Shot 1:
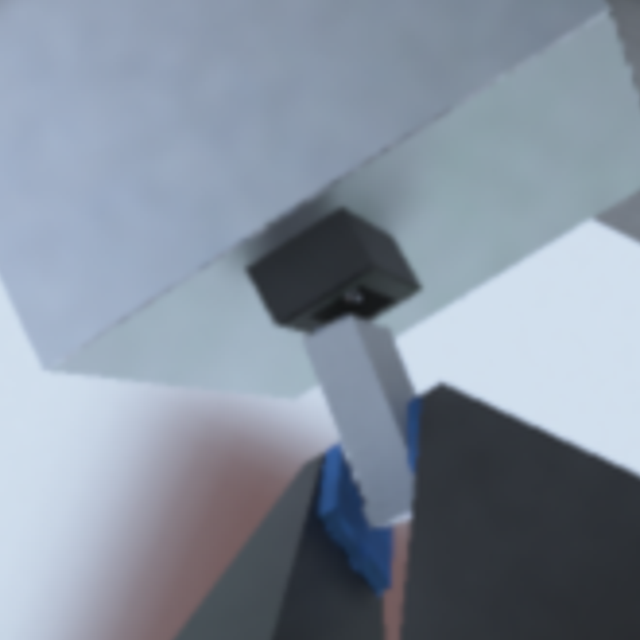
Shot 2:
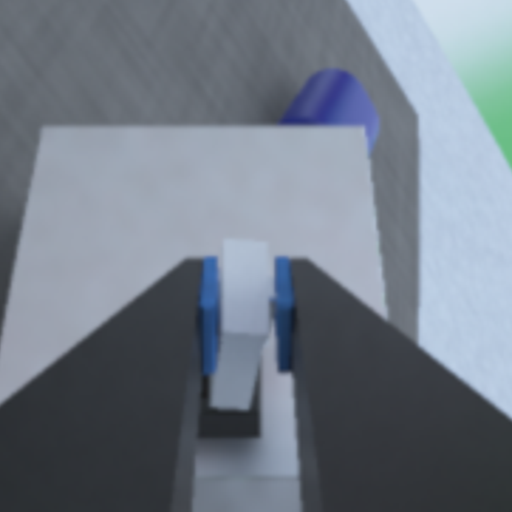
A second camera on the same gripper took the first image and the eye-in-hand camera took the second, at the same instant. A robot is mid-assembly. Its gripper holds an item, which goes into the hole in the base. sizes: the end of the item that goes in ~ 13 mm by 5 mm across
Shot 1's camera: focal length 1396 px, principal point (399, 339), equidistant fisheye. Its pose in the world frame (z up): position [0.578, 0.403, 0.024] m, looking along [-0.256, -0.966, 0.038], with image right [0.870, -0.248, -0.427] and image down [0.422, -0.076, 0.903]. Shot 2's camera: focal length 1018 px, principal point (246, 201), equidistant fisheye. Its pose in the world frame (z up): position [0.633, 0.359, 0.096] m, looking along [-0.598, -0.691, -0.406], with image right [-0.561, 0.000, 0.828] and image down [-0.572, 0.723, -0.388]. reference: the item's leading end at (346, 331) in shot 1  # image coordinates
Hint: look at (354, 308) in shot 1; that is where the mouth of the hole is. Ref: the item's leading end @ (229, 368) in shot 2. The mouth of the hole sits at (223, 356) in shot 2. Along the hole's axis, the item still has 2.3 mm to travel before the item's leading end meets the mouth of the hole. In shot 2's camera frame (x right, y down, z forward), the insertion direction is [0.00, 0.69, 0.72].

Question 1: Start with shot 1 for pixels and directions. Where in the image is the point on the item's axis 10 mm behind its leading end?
(387, 432)

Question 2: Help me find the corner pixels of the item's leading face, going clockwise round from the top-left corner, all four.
(300, 337), (351, 314), (388, 325), (342, 346)

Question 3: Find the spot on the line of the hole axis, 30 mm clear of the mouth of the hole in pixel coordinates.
(511, 591)

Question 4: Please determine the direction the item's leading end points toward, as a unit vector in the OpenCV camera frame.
[-0.38, -0.91, 0.16]

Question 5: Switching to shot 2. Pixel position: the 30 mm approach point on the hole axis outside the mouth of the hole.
(219, 205)

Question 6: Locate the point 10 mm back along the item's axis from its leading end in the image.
(238, 323)

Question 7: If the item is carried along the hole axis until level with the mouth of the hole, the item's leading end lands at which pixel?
(230, 378)

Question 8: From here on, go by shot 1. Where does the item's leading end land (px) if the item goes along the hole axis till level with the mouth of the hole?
(334, 310)

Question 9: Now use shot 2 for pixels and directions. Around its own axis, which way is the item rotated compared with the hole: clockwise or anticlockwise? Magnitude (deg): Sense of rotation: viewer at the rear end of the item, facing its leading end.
0°

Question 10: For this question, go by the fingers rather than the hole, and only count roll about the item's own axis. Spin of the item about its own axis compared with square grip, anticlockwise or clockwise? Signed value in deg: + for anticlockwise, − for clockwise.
0

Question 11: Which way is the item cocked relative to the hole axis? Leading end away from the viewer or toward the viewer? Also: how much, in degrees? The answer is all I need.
0°

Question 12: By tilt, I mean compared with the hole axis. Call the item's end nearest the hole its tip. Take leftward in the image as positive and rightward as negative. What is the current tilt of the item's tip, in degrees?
7°

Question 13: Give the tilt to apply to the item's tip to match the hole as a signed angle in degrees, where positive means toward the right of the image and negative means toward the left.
+7°

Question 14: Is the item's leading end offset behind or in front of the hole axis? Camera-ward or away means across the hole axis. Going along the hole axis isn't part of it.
in front

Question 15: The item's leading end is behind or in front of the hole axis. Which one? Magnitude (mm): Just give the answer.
3.7 mm in front
